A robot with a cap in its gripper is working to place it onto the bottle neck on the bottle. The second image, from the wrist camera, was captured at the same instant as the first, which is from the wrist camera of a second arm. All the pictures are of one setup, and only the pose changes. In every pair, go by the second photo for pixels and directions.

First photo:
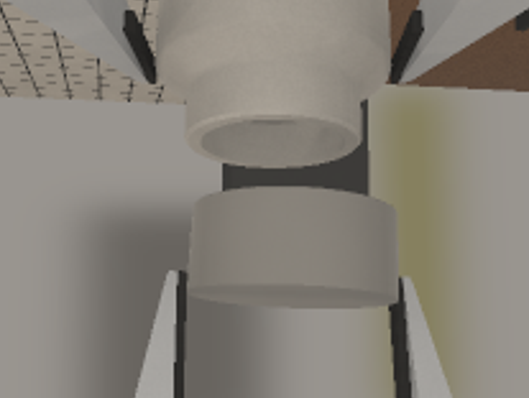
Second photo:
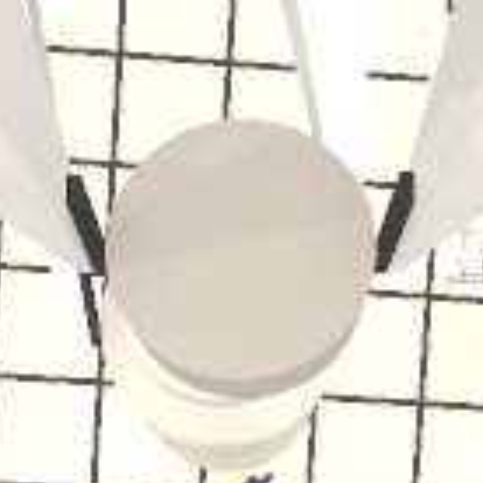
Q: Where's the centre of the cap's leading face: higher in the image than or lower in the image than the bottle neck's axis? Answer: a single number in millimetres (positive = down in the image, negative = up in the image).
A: 0.0

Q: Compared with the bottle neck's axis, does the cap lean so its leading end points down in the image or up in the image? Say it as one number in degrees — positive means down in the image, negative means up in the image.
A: 1

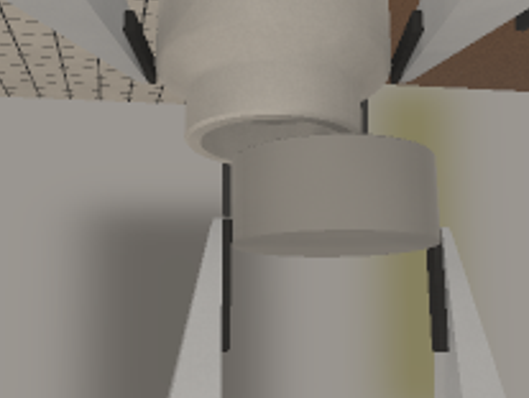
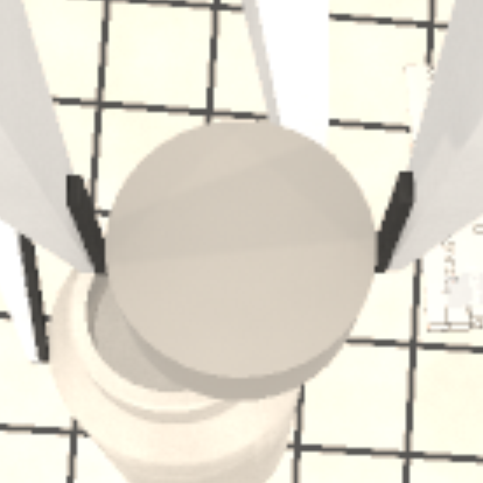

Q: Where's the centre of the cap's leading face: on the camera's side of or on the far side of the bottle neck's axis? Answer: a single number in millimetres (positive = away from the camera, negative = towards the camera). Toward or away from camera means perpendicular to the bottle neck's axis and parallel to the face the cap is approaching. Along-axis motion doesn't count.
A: 2.0

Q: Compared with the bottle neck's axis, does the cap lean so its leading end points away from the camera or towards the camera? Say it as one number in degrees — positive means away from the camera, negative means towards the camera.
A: 2

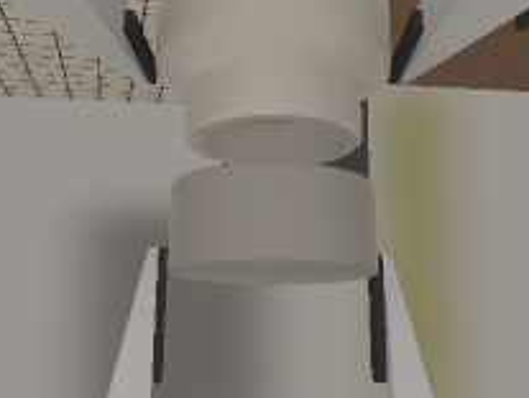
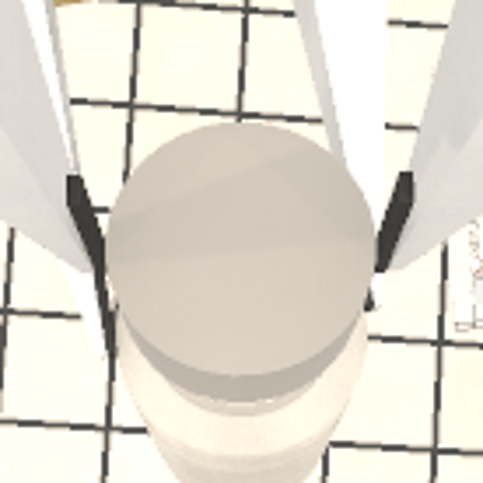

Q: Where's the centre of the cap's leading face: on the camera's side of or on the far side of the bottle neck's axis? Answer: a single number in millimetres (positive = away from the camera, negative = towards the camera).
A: 0.0

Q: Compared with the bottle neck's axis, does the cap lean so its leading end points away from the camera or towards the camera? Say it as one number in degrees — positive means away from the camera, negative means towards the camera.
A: 0

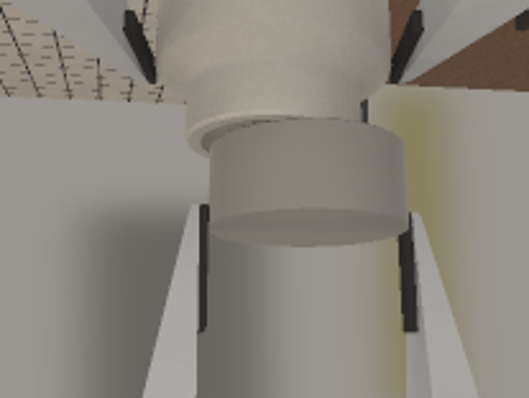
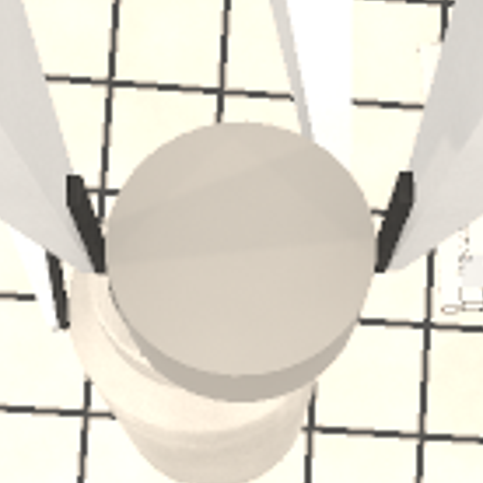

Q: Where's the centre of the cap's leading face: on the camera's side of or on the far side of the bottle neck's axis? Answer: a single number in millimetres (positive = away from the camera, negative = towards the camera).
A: -3.9

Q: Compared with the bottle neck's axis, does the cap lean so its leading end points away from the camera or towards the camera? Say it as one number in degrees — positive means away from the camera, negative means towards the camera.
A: 0
